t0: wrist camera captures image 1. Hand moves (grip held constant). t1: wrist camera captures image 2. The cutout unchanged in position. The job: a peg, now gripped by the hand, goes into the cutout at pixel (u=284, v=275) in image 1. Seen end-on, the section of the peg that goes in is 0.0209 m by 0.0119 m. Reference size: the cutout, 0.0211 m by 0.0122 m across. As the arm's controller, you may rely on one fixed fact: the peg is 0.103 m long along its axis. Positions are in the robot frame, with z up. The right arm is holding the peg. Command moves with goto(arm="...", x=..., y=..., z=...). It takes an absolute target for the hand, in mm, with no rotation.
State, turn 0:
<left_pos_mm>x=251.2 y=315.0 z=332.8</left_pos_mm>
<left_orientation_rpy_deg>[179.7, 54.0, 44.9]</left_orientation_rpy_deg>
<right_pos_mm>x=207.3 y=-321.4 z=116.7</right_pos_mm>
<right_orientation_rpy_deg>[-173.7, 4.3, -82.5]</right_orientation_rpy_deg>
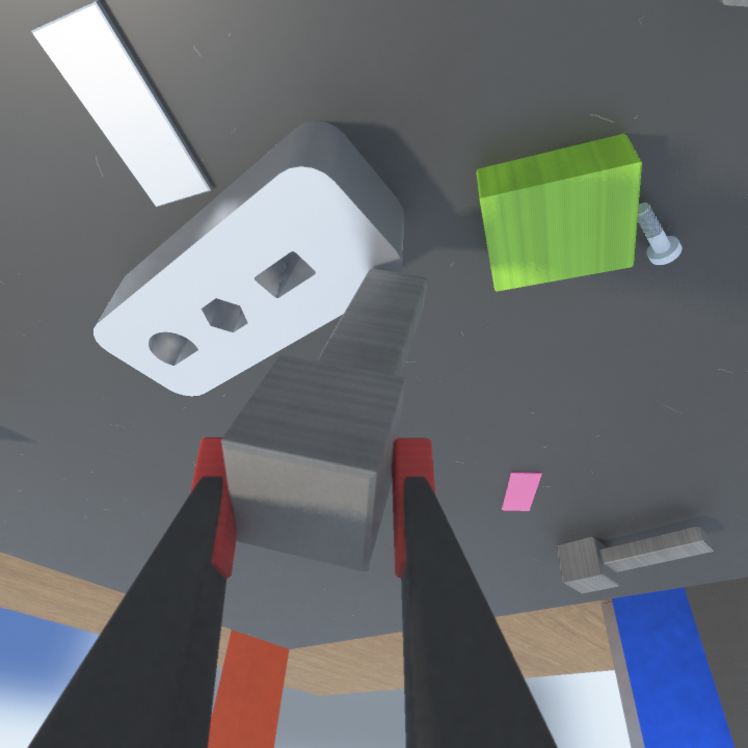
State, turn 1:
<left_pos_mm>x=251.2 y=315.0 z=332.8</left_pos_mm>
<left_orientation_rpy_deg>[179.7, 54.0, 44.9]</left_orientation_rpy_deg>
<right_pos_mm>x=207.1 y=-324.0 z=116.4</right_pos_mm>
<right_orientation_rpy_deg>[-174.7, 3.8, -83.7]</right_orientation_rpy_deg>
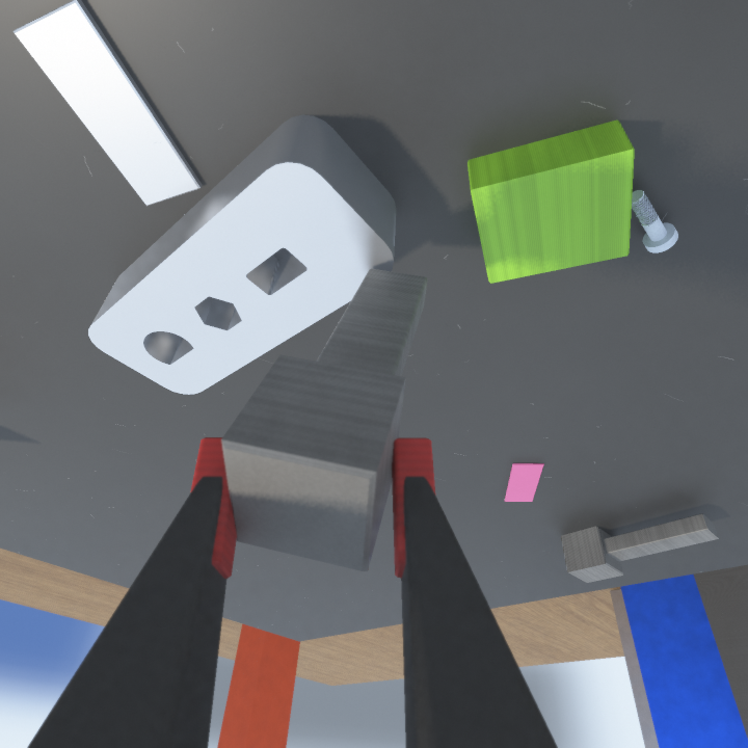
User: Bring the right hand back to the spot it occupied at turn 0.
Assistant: goto(arm="right", x=207.3, y=-321.4, z=116.7)
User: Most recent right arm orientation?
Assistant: [-174.7, 3.8, -83.7]
